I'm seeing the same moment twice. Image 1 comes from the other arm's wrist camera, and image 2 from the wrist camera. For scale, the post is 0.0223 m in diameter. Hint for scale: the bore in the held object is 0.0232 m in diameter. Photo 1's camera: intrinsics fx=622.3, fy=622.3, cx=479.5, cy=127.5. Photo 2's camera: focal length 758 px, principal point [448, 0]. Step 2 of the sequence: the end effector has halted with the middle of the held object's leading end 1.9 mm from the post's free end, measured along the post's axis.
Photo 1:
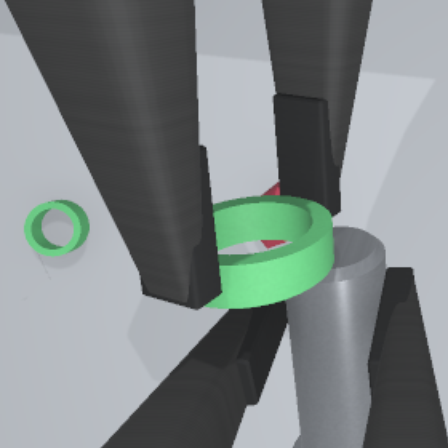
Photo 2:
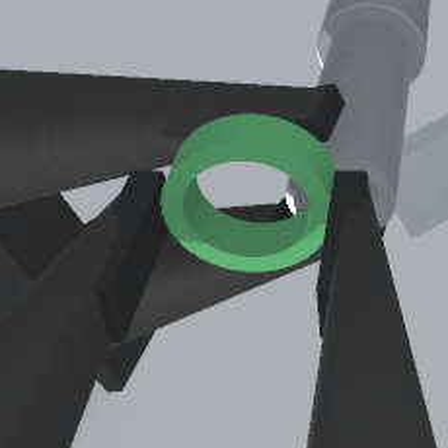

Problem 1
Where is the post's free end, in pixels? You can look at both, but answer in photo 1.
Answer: [333, 246]
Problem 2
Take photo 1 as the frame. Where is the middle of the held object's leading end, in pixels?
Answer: [255, 266]
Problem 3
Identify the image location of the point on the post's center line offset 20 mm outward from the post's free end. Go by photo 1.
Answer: [327, 162]
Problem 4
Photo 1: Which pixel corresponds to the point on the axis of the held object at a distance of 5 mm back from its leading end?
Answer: [253, 243]
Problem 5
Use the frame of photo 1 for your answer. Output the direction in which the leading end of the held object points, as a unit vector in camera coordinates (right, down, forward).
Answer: [-0.03, 0.96, 0.29]
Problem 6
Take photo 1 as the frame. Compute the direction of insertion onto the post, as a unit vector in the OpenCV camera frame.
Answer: [-0.01, 0.94, 0.33]
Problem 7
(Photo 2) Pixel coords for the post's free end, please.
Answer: [339, 205]
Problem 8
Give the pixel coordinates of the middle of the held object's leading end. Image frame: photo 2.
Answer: [257, 178]
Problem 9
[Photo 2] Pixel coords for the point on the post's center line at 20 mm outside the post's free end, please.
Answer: [323, 285]
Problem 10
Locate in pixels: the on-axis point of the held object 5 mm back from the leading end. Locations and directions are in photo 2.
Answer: [251, 196]
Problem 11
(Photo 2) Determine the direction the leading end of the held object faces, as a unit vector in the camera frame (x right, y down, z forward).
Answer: [-0.03, -0.47, 0.88]
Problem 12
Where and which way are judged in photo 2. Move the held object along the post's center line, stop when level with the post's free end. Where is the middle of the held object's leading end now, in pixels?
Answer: [259, 171]
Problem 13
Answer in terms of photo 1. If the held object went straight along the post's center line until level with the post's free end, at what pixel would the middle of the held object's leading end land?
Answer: [256, 274]
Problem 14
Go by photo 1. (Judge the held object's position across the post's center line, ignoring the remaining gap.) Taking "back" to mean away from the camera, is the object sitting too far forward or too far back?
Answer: too far forward
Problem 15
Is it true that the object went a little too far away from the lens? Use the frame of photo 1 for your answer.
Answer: No
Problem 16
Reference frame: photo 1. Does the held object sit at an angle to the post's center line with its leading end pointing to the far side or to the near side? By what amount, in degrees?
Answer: Near side, 2°
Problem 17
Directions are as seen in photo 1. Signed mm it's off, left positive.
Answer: 16.0 mm
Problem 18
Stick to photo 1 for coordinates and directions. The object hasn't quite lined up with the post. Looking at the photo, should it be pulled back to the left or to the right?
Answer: It should be pulled back to the right.
